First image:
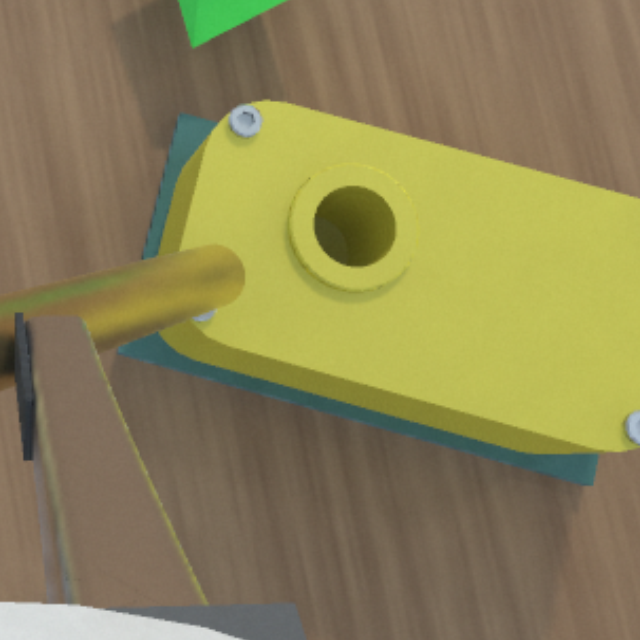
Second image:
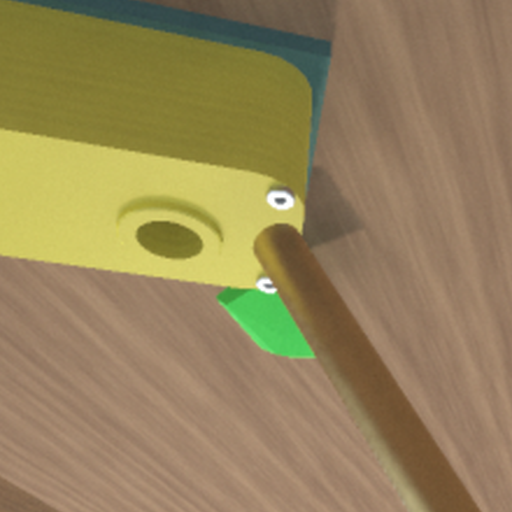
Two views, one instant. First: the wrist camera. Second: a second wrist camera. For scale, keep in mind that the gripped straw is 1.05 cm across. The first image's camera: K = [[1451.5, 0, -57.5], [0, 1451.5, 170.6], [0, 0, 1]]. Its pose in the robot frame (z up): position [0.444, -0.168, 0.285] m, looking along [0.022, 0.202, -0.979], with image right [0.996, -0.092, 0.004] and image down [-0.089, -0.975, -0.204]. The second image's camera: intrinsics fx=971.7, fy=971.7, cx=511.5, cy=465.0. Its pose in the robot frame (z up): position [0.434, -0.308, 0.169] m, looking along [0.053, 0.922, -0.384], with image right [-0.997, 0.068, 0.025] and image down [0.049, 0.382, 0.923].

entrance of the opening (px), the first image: (354, 226)
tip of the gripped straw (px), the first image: (214, 275)
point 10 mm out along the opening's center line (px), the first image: (372, 216)
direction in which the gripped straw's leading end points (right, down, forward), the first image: [0.46, -0.03, 0.89]
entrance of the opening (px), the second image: (169, 240)
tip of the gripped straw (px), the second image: (277, 244)
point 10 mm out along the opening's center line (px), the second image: (164, 279)
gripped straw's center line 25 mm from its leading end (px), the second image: (324, 319)
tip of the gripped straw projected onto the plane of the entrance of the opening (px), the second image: (279, 212)
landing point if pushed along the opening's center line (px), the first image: (205, 282)

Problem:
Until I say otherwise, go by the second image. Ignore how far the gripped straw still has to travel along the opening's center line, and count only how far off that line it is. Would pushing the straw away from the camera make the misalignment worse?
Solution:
No

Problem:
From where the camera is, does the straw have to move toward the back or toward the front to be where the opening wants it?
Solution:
back

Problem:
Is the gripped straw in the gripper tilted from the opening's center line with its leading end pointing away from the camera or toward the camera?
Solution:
away

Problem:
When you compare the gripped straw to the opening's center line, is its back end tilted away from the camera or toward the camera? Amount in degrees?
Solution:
21° toward

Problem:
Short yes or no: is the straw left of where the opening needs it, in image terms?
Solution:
No

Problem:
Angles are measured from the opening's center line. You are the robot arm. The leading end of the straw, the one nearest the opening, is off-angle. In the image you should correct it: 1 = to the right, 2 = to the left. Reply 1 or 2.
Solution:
1

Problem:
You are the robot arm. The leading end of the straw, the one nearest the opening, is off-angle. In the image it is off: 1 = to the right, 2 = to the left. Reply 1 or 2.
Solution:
2

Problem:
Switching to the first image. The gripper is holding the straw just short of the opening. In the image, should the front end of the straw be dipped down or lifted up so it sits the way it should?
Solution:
down
